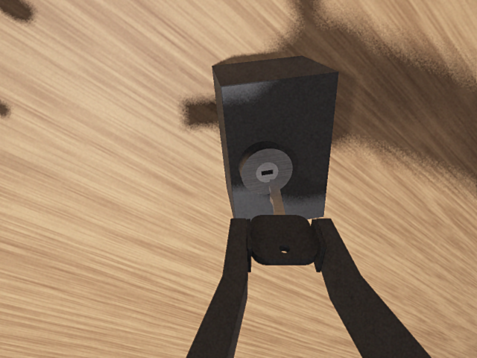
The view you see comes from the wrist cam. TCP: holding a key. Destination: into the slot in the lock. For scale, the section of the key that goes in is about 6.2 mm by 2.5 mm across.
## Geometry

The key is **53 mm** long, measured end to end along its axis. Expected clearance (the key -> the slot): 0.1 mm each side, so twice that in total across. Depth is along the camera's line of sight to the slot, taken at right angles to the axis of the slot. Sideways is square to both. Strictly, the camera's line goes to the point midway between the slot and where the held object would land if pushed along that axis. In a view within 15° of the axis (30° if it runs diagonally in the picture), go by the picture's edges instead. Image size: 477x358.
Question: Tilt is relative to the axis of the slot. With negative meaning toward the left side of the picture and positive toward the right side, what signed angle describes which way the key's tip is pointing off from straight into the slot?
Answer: +9°

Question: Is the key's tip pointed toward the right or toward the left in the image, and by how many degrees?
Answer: Toward the right, 9°
